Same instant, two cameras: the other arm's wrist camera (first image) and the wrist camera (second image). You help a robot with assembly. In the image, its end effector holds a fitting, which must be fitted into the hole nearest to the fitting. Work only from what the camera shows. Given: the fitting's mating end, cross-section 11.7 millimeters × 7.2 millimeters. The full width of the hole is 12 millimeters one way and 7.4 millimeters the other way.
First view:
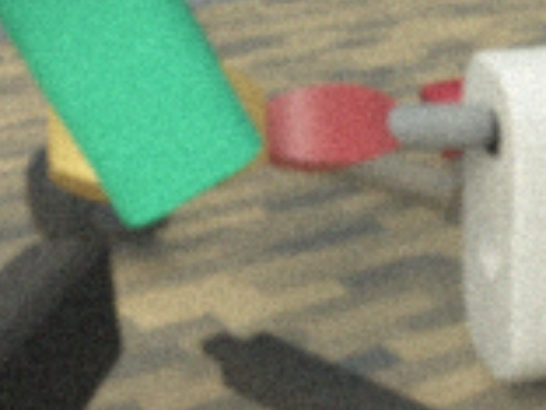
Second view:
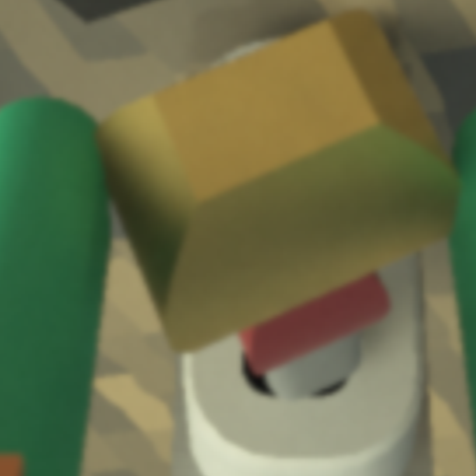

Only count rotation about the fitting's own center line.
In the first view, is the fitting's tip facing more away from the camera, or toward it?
Away

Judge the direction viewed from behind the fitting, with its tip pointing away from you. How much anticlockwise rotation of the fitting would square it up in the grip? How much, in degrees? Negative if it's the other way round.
-23

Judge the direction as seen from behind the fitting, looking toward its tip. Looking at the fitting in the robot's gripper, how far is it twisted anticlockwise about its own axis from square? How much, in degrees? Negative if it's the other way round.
23

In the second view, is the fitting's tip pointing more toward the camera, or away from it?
Away

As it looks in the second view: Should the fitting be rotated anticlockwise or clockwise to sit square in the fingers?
Clockwise
